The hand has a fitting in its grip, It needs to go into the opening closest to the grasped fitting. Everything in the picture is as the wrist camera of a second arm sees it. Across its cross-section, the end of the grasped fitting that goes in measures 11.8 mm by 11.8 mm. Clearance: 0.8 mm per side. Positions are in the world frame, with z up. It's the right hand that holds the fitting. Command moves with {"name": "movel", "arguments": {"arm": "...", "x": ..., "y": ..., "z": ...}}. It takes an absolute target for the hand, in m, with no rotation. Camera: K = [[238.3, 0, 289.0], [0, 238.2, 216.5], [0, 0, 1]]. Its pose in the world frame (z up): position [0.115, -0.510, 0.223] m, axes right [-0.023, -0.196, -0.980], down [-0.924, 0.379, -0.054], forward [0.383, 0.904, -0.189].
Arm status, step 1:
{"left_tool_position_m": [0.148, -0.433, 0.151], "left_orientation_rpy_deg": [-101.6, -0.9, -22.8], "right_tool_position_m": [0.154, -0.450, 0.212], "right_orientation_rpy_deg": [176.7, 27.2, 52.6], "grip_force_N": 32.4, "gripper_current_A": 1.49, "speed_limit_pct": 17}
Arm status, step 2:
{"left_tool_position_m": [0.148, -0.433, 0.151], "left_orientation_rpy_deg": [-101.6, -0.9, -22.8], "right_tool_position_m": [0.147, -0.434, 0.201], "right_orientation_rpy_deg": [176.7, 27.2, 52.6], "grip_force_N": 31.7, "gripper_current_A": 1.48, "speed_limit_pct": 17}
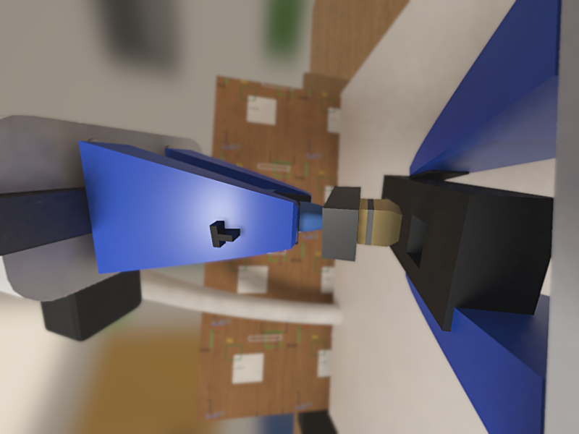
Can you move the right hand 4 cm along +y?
{"name": "movel", "arguments": {"arm": "right", "x": 0.147, "y": -0.394, "z": 0.201}}
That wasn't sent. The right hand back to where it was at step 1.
{"name": "movel", "arguments": {"arm": "right", "x": 0.154, "y": -0.450, "z": 0.212}}
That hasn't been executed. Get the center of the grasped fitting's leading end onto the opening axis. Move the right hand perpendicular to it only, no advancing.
{"name": "movel", "arguments": {"arm": "right", "x": 0.142, "y": -0.433, "z": 0.201}}
